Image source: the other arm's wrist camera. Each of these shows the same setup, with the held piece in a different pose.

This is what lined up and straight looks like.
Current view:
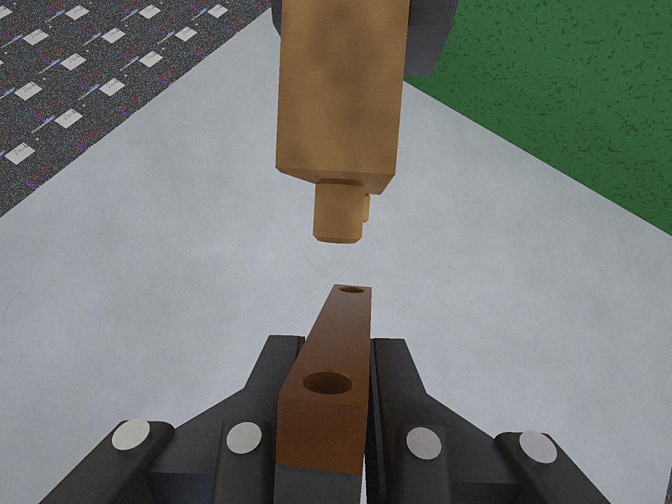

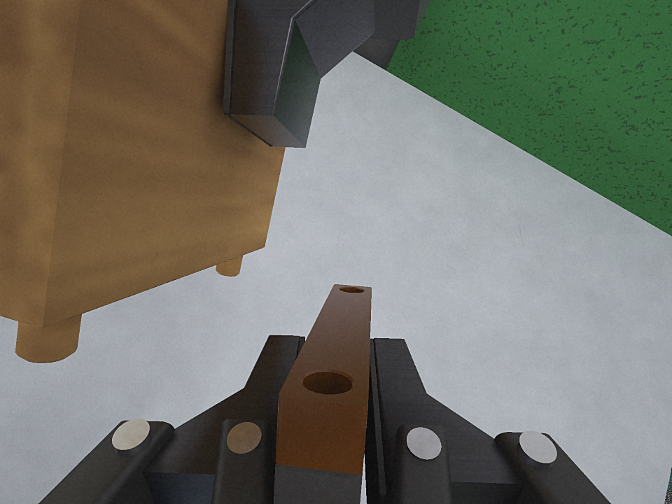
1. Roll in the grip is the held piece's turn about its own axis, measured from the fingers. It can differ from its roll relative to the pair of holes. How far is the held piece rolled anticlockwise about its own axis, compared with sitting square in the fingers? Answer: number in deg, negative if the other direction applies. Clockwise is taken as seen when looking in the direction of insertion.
0.0

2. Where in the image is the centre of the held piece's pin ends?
[169, 299]

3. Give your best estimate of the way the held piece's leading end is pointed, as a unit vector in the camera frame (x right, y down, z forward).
[-0.23, 0.96, 0.16]

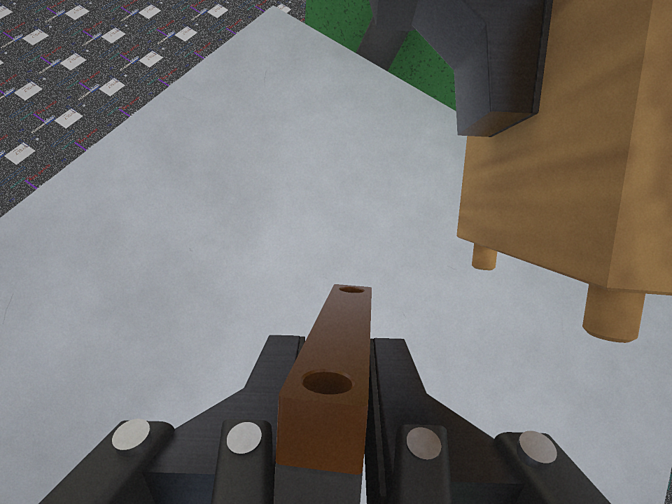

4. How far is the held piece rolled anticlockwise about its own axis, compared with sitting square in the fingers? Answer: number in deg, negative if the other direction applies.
0.0

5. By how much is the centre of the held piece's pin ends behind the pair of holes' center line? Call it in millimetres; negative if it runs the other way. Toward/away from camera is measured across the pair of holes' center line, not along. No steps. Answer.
11

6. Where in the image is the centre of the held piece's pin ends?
[524, 291]

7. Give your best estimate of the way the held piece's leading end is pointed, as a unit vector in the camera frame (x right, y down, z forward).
[-0.06, 0.99, 0.13]

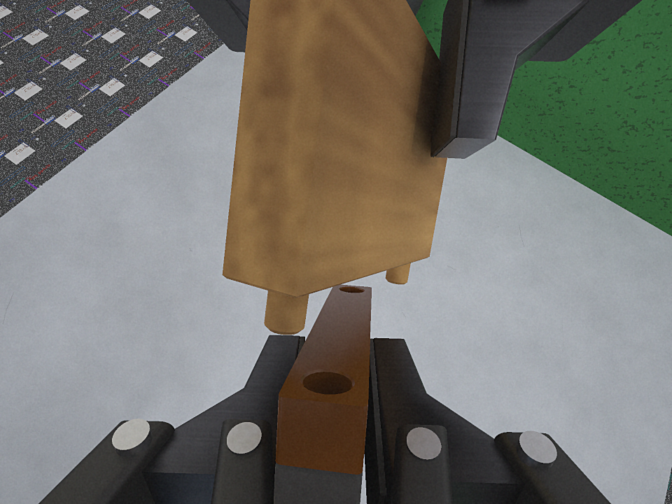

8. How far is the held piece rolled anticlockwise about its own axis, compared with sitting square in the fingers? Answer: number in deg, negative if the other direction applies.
-21.7

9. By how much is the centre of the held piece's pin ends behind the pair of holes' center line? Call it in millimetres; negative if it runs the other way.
5

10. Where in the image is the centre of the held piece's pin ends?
[356, 298]

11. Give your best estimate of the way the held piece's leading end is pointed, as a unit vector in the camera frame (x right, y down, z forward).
[-0.14, 0.98, 0.14]

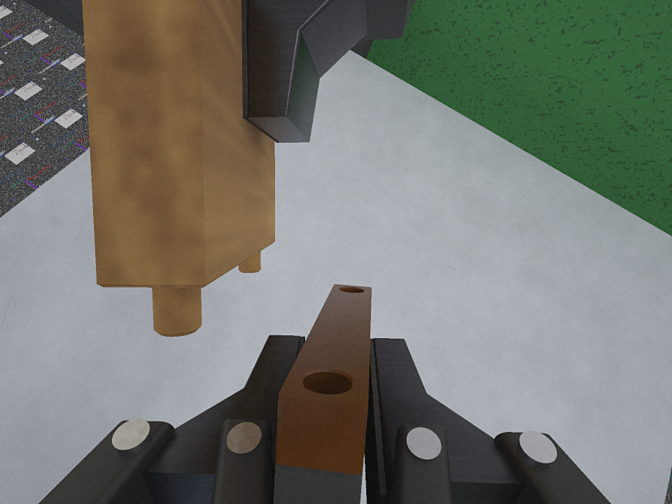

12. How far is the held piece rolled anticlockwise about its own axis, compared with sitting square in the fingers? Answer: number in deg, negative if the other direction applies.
8.1

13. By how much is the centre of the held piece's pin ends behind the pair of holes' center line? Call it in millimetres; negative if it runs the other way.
6

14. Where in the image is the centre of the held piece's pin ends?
[226, 291]

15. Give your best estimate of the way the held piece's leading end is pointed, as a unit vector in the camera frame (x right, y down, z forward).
[-0.01, 0.99, 0.10]

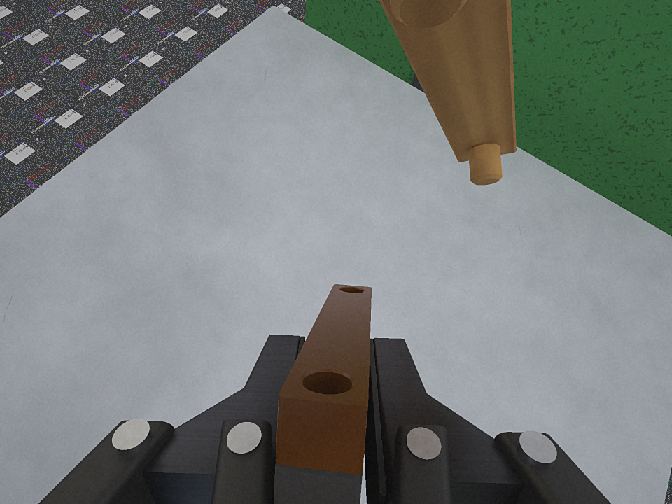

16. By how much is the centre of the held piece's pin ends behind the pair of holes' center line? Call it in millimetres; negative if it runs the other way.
-14

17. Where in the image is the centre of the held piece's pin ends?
[470, 133]

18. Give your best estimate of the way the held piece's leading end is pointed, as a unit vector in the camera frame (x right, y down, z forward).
[0.04, 0.99, -0.12]

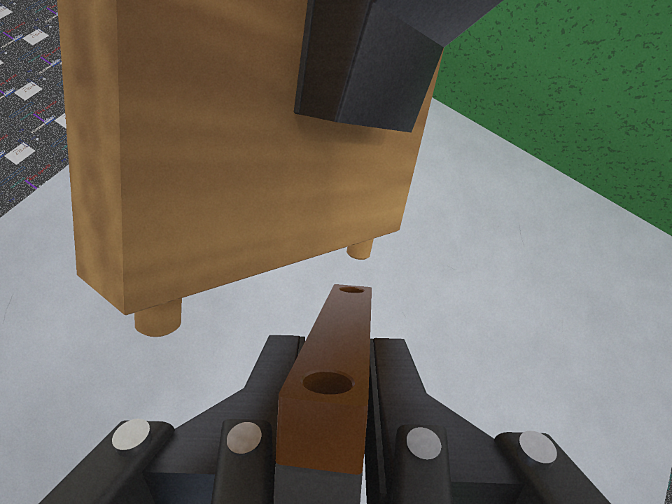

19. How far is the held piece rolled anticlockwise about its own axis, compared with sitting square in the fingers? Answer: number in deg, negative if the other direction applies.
0.0

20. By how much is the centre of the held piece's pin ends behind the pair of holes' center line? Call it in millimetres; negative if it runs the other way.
2

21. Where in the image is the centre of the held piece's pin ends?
[285, 282]

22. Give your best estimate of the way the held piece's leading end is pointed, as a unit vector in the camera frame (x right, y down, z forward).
[-0.17, 0.92, 0.35]
